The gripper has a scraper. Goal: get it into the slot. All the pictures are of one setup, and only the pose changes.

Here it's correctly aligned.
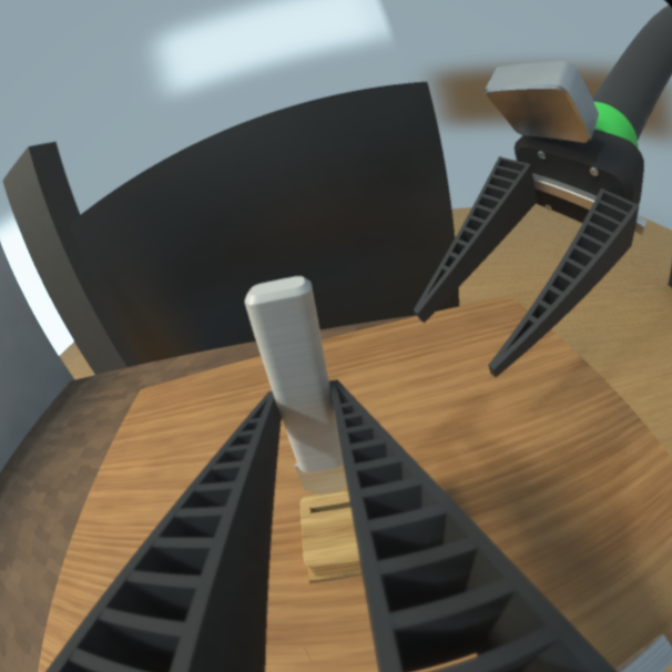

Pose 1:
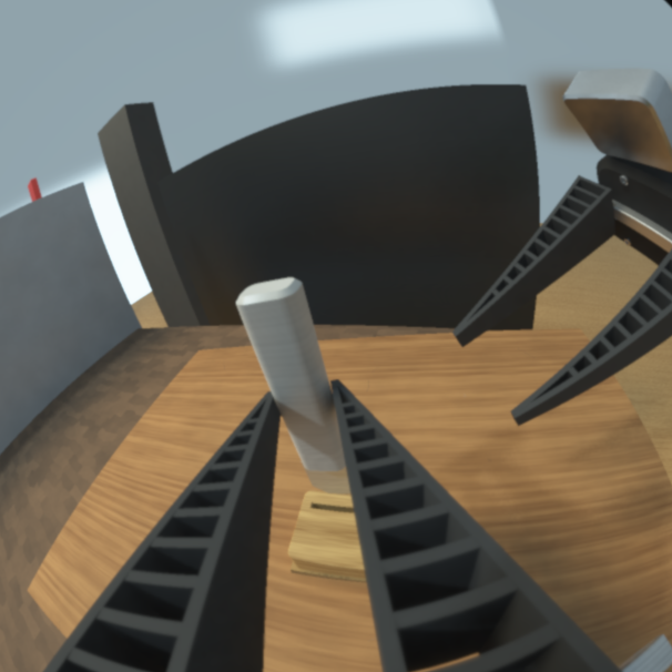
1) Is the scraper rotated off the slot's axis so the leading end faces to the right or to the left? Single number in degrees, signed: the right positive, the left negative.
5.3
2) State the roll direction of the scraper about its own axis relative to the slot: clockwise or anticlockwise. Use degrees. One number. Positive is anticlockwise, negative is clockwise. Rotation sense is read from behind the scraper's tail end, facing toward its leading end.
0.8
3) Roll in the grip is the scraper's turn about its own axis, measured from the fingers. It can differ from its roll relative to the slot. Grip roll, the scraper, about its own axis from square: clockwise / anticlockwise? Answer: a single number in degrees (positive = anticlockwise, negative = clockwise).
-16.9

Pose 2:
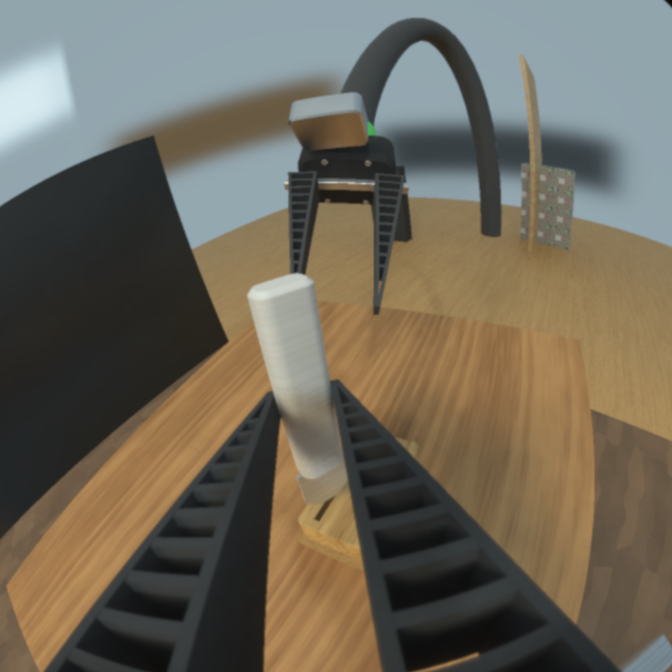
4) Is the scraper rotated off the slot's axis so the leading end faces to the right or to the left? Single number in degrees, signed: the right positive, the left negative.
-0.7
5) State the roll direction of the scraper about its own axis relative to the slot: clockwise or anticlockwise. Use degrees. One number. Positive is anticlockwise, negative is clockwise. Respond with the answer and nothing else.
-28.5
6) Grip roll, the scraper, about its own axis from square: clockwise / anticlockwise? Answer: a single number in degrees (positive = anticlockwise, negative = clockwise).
26.8

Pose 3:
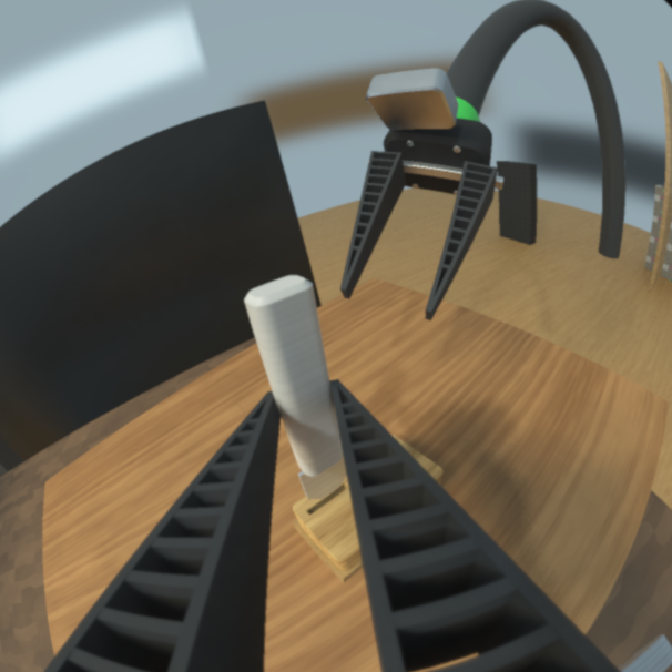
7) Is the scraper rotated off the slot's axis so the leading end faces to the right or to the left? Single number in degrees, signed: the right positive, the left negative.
0.2
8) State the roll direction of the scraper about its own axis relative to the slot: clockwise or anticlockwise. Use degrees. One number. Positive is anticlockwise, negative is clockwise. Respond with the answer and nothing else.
-2.9
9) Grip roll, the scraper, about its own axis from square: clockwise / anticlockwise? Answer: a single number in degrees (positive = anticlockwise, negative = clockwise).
29.0

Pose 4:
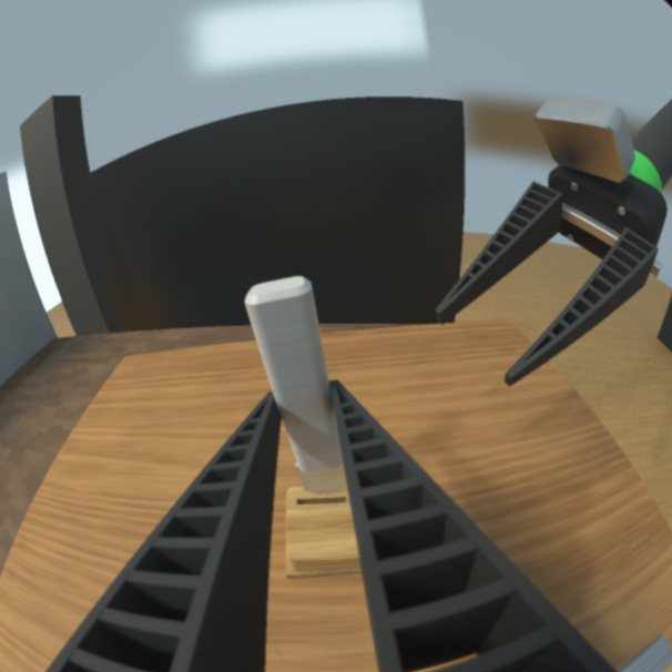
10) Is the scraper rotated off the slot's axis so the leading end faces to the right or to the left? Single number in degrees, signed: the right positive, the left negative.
9.3
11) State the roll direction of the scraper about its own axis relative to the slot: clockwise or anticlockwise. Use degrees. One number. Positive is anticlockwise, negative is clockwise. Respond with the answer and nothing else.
1.8
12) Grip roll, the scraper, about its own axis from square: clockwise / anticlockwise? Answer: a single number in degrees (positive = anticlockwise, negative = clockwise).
0.0

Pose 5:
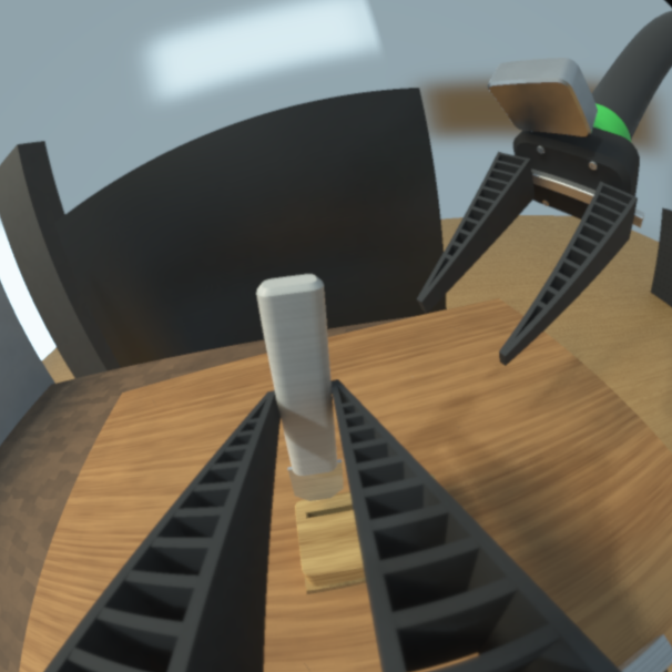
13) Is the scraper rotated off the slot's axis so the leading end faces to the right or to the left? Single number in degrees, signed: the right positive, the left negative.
-2.6
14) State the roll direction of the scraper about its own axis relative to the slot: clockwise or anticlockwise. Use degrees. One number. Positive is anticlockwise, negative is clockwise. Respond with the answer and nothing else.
0.0
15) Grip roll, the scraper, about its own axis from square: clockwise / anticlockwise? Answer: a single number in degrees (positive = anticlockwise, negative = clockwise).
3.0

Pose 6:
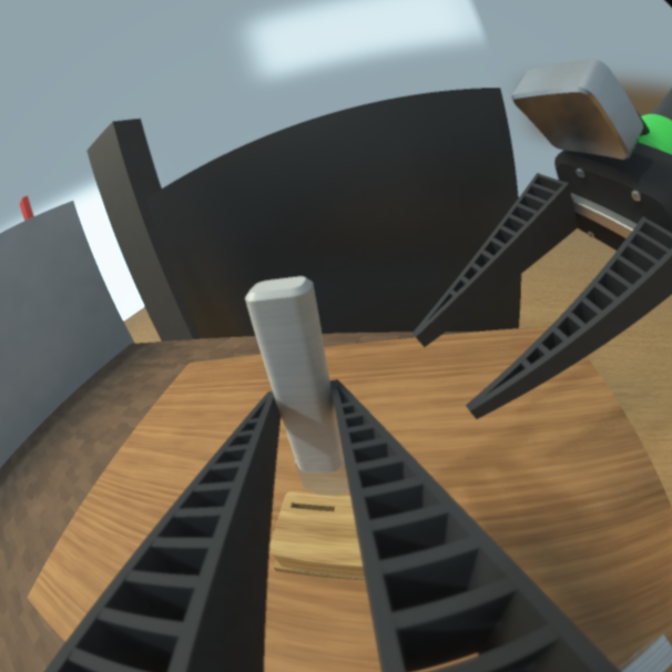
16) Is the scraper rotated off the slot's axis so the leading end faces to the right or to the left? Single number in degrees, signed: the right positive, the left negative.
0.0
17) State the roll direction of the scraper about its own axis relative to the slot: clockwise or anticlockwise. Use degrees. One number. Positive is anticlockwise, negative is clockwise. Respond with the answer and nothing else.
2.1
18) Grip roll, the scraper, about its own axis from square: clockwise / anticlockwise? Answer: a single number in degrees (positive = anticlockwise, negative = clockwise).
-13.5

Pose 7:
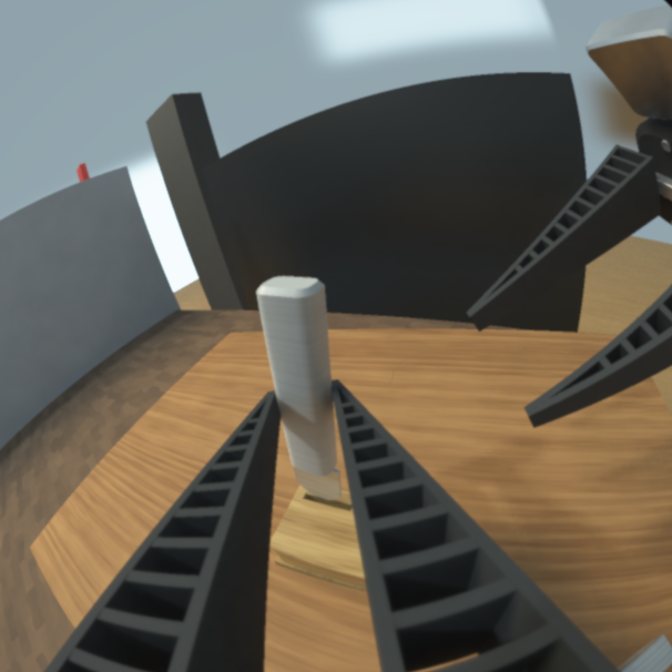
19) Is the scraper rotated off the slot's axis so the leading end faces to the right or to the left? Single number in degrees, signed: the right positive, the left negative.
-4.9
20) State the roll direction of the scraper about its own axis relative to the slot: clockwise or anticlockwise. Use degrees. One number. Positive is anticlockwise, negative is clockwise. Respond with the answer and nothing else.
-4.7
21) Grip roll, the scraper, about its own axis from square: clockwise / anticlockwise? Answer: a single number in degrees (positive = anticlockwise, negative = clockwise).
-31.6
